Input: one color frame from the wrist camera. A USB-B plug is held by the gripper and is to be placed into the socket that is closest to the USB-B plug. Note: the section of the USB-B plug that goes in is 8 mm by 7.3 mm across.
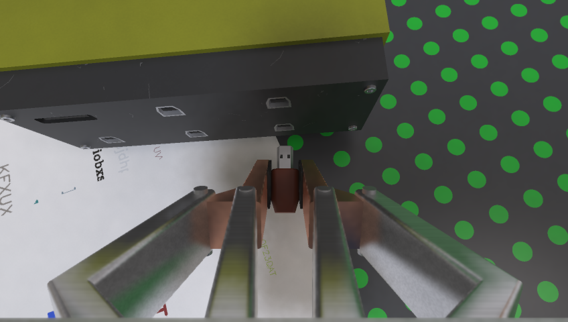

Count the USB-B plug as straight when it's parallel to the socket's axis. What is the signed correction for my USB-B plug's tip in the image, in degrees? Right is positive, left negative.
-2.6°
